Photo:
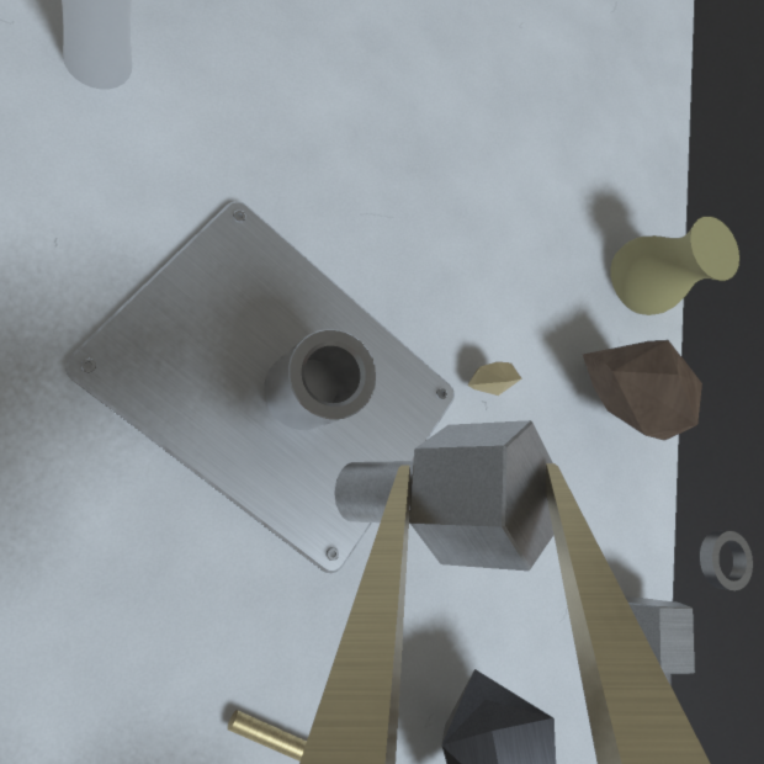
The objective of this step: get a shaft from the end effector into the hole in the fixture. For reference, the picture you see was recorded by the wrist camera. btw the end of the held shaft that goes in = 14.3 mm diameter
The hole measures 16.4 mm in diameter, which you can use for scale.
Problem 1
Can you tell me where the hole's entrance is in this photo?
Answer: [334, 373]
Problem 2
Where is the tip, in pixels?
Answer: [348, 491]
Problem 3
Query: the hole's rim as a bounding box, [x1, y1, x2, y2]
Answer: [305, 344, 361, 402]
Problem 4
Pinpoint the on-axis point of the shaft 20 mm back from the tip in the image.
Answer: [417, 492]
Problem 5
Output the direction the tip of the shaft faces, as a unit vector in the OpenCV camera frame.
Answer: [-0.85, 0.11, 0.52]
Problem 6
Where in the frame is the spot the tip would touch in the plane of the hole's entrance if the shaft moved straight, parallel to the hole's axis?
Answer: [328, 492]
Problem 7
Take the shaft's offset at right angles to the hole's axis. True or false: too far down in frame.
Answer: True
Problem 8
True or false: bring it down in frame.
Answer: False
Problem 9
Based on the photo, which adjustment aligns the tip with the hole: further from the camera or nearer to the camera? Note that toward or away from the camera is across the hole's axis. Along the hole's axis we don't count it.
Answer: Further
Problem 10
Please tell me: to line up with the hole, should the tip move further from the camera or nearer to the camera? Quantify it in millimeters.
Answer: 10.7 mm further
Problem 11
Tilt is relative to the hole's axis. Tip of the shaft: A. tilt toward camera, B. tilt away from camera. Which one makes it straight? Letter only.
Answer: B
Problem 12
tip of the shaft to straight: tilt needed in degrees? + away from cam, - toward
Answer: +31.2°
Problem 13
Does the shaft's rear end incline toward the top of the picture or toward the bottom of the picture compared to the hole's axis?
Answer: Down
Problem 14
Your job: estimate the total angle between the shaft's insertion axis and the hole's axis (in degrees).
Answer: 32.8
